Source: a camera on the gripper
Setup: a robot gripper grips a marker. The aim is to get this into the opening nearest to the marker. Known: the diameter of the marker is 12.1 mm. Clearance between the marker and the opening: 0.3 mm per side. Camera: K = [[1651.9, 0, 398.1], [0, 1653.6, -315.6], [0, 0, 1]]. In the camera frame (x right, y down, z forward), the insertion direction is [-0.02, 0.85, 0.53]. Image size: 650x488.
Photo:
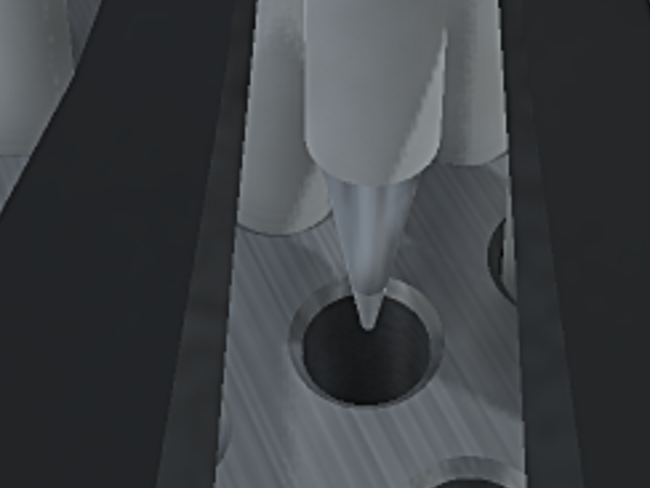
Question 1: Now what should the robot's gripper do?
It's lined up and straight, so slide it straight in.
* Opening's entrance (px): [366, 339]
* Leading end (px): [368, 324]
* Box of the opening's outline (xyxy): [301, 285, 431, 397]
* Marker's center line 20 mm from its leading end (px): [371, 182]
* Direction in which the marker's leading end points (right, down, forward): [-0.03, 0.85, 0.53]
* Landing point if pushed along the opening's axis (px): [367, 339]
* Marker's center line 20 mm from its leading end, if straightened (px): [369, 182]
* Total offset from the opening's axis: 0.1 mm
